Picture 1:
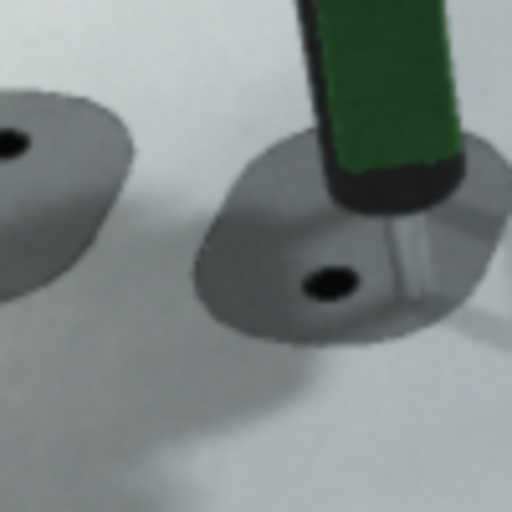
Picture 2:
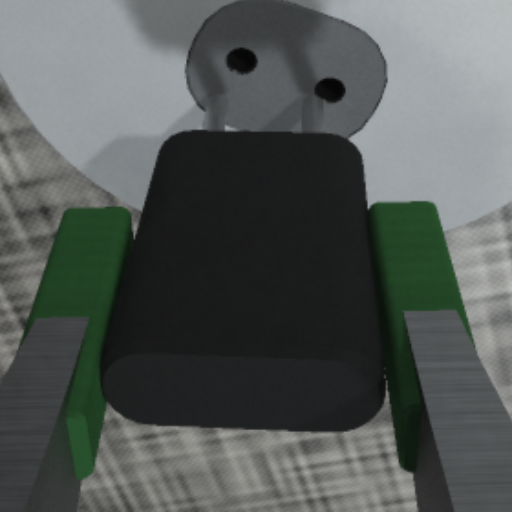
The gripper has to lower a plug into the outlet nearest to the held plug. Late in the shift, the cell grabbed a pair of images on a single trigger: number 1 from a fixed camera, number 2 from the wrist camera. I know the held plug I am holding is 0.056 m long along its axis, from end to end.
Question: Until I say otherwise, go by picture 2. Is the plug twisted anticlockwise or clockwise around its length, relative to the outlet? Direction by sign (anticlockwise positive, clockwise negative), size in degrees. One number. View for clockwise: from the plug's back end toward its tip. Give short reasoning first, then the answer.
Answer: Across its tip, its midline runs from (208, 101) to (323, 103)
Matched to the outlet, that would run from (211, 83) to (319, 121)
So it's rolled about 22° anticlockwise
Final answer: 22
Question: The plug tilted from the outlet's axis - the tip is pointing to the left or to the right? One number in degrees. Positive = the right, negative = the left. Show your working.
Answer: Tip at (265, 102)
50 mm back along its center line: (244, 349)
If it were straight, that would be at (256, 353)
The difference has a component of 12.3 px to the left
At about 7.54 px/mm, that's 12.3 / 7.54 = 1.6 mm
Its back end leans asin(1.6 / 50) = 2° that way, so its tip points to the right
Final answer: 2
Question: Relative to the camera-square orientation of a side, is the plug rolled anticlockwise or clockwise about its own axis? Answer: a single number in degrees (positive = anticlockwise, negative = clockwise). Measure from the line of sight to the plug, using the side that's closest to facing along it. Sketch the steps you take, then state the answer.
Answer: Across its tip, its midline runs from (208, 101) to (323, 103)
Square to the camera, that would run from (208, 96) to (323, 107)
So it's rolled about 5° anticlockwise
Final answer: 5
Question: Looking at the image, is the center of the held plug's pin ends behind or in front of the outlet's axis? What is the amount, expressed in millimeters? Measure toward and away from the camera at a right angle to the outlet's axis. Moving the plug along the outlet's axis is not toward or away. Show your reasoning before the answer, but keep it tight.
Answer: Picture 2: tip at (265, 102), outlet at (286, 76)
Picture 1: tip at (404, 233), outlet at (356, 229)
Let g be the gap along the axis, d the offset away from picture 2's camera, and s the offset to the right in picture 2
s ≈ -4.0 mm
In picture 2 it looks 5.0 mm out along the axis: 0.6 g + 0.8 d + 0.02 s = 5.0
In picture 1 it looks -1.2 mm out along the axis: 0.8 g - 0.01 d + 0.6 s = -1.2
Solving: g = 1.6 mm, d = 5.2 mm
Final answer: 5.2 mm behind
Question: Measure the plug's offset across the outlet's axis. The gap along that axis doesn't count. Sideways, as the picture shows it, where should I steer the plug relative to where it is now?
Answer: Further right
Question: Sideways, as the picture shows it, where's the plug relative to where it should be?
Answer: Too far left
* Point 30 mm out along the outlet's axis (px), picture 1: (323, 2)
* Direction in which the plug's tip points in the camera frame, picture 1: [0.08, 0.79, 0.61]
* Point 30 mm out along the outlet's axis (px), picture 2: (286, 194)
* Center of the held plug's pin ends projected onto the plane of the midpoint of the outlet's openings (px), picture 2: (265, 96)
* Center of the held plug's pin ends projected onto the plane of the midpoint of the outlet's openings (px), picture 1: (405, 245)
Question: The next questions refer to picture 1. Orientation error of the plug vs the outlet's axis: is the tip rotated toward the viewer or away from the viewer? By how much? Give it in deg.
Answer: 2 degrees away
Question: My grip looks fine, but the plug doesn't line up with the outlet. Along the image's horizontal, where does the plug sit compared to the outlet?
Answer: To the right of it.
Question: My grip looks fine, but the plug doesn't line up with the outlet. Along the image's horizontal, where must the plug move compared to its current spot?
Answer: To the left of it.
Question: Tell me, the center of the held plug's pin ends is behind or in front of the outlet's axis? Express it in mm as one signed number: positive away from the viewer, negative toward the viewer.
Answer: -4.1
